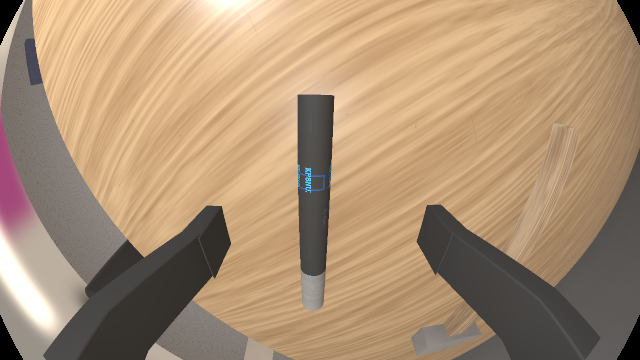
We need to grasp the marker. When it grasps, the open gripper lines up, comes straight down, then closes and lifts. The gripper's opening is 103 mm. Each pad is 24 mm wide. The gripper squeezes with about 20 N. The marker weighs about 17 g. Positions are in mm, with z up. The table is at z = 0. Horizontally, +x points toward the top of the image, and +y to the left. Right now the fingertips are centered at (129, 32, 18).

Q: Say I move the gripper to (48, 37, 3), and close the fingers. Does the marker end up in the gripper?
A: Yes.

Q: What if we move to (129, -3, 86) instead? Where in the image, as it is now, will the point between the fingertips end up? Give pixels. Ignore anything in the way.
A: (450, 345)

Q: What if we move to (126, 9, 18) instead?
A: (370, 231)
